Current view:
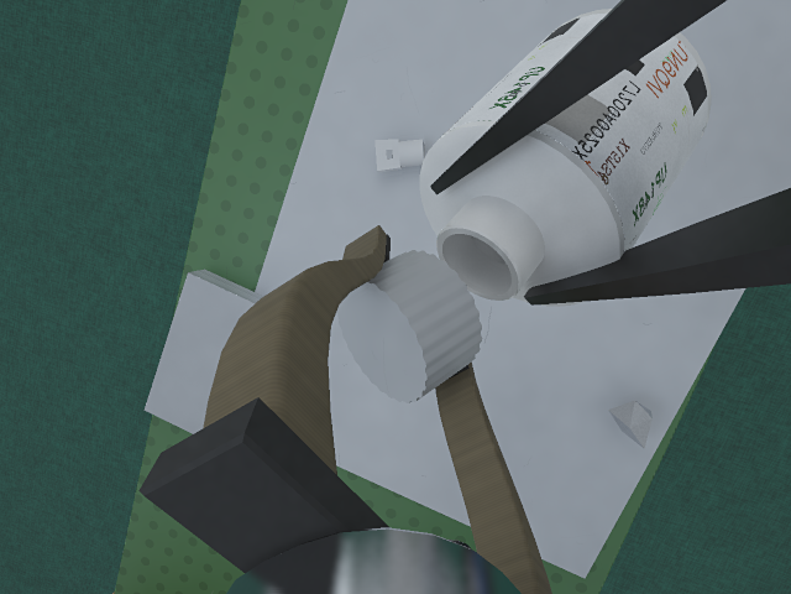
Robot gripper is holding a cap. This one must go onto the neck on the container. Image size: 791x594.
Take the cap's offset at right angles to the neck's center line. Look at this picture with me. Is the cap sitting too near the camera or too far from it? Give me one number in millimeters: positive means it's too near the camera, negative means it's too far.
+2 mm
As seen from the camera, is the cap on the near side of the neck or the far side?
near
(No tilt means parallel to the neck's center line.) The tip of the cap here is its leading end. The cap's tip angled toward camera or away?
away
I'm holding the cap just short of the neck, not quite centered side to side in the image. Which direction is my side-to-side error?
Leftward.
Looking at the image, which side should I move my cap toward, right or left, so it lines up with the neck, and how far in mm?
Right, 2 mm
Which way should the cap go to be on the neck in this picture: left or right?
right
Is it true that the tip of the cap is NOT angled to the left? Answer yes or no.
yes
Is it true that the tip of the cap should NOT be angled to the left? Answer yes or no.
no
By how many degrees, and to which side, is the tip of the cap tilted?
15.8° to the right
